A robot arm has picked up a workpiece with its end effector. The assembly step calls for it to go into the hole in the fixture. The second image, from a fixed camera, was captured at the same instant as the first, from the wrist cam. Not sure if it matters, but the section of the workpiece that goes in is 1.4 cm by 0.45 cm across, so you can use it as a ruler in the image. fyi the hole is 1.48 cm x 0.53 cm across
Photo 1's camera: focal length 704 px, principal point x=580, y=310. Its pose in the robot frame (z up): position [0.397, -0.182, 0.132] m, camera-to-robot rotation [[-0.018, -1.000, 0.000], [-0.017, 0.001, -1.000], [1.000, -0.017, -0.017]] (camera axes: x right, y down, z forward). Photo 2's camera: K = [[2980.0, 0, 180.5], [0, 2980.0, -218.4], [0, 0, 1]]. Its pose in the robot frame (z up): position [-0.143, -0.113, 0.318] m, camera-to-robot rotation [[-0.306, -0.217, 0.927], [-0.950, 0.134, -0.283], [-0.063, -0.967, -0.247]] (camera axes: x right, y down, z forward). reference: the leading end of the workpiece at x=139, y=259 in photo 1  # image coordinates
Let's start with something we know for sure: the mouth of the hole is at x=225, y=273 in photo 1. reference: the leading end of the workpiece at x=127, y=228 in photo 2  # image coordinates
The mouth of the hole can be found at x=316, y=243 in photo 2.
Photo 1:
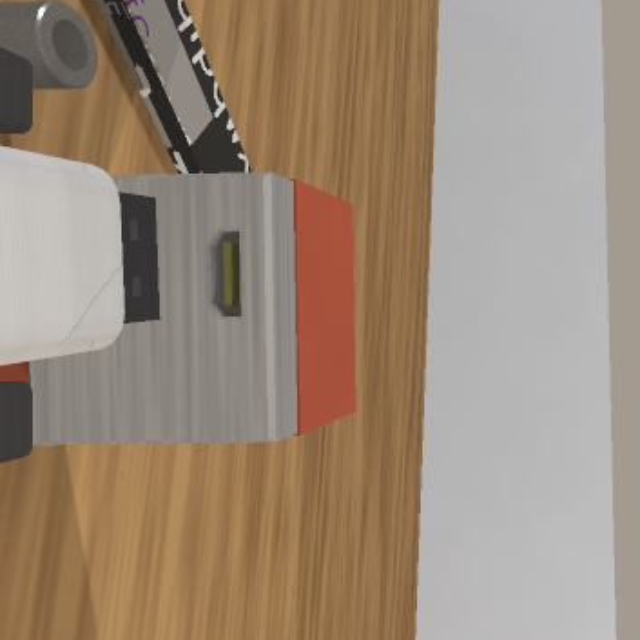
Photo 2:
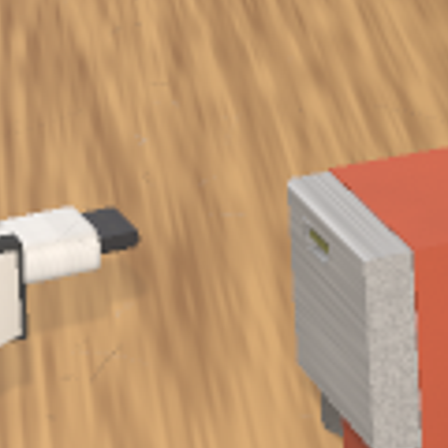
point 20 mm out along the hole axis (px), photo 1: x=153, y=266
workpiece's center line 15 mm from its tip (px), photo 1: x=37, y=256
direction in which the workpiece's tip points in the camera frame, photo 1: [0.02, -0.06, 1.00]
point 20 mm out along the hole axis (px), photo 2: x=225, y=260
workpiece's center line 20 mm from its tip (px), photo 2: x=34, y=247
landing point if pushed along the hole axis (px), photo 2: x=314, y=193
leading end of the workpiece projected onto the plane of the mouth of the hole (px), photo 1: x=290, y=276

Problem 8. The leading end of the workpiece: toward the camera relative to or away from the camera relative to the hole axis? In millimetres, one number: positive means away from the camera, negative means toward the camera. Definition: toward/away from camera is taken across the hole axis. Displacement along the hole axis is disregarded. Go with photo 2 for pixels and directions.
-5.2

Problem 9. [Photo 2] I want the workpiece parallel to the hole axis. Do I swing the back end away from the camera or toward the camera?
away

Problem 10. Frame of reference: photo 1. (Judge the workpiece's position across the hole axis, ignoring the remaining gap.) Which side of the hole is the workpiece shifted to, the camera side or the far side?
The camera side, 11.4 mm.
